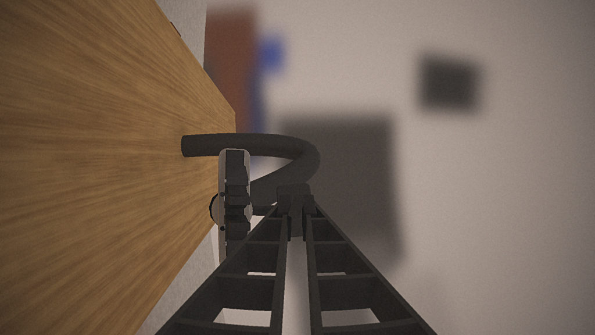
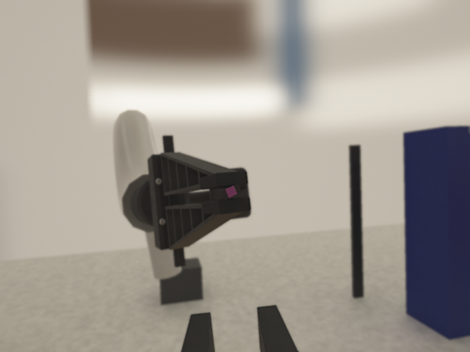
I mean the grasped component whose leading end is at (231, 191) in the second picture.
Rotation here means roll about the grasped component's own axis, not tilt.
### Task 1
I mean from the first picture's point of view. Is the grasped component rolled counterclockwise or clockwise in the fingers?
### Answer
clockwise
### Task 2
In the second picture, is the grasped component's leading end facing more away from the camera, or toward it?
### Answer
toward
